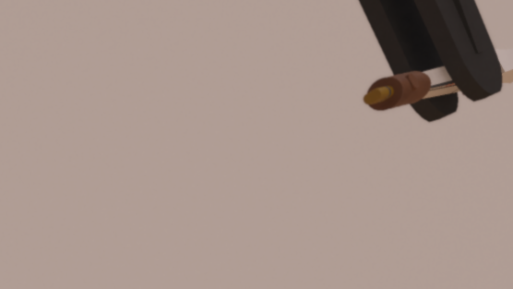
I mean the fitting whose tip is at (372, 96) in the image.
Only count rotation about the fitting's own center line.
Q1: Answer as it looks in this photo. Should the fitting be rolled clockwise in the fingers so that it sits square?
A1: Yes
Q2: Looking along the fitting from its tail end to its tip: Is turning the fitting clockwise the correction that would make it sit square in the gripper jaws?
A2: No
